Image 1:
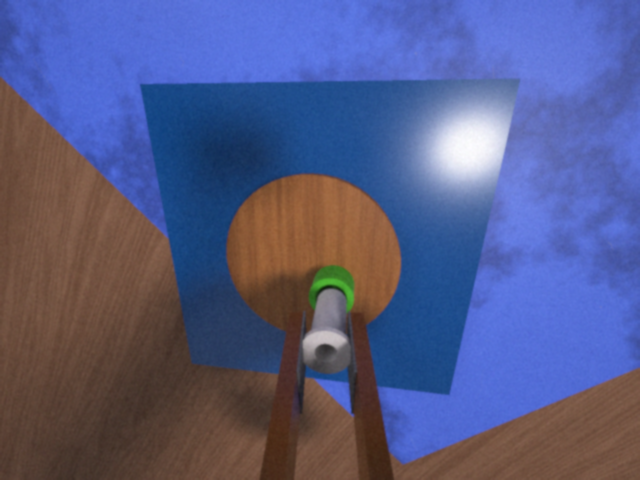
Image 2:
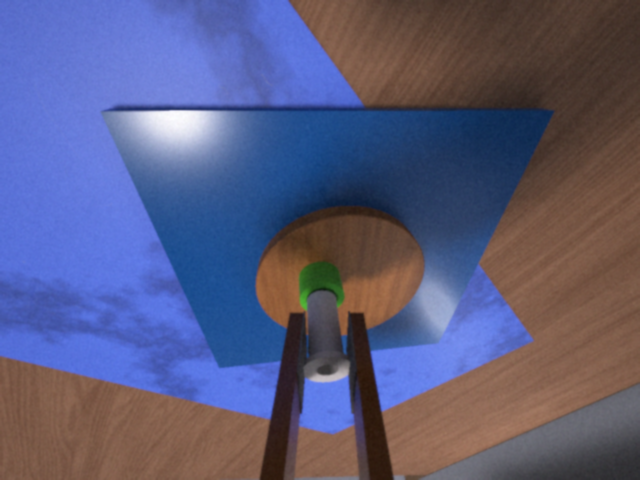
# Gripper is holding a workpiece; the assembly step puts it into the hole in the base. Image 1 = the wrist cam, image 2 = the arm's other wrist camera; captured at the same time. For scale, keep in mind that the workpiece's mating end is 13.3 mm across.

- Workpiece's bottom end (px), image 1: (331, 301)
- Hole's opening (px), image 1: (331, 298)
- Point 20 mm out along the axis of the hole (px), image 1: (325, 327)
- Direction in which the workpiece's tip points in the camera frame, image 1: [0.08, -0.30, 0.95]
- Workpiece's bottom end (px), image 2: (321, 300)
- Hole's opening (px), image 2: (322, 299)
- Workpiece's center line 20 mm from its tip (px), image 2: (325, 341)
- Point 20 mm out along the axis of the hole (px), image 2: (328, 338)
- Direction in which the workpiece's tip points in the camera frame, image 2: [-0.08, -0.58, 0.81]
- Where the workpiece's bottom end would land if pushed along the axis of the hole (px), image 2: (321, 298)
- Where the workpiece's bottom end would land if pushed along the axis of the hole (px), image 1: (332, 300)
